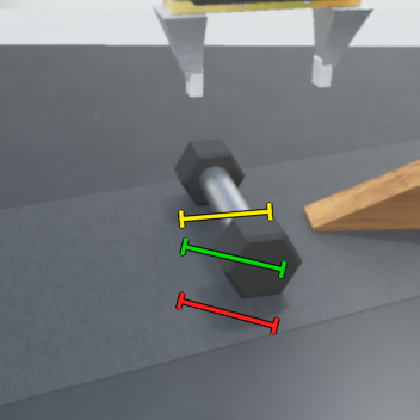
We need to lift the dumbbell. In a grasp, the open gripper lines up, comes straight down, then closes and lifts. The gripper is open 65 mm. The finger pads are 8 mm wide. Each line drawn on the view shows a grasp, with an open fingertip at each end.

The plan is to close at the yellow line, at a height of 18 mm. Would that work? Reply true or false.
true
